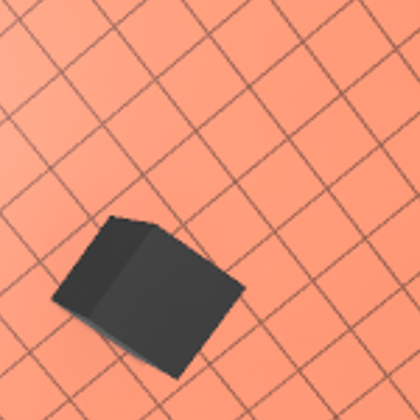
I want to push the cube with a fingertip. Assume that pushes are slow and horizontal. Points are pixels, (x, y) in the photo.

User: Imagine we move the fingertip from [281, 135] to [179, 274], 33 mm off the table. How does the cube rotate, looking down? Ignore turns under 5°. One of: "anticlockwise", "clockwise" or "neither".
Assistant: neither
